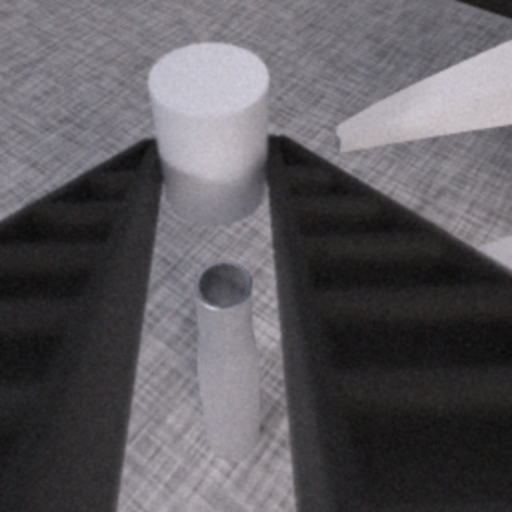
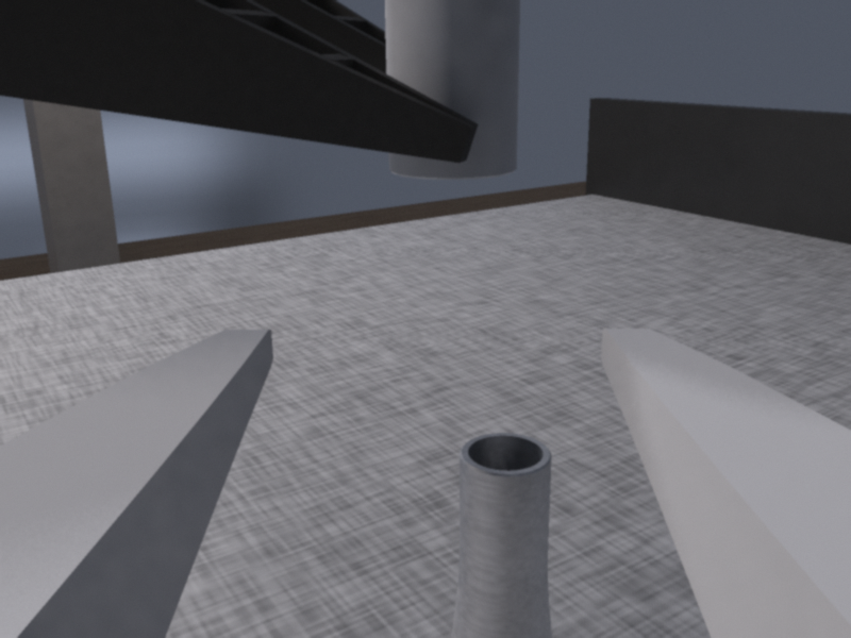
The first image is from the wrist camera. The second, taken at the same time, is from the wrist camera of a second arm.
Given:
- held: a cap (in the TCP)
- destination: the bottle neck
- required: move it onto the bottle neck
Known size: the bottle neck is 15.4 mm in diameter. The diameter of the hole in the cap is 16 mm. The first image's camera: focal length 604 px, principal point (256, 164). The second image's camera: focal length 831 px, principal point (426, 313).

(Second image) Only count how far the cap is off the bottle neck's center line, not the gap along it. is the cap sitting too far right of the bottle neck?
no
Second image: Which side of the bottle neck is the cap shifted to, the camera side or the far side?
The far side, 2 mm.
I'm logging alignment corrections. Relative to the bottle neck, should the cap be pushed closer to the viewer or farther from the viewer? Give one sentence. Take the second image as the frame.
It should be pushed closer to the viewer.
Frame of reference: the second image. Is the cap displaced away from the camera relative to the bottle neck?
Yes
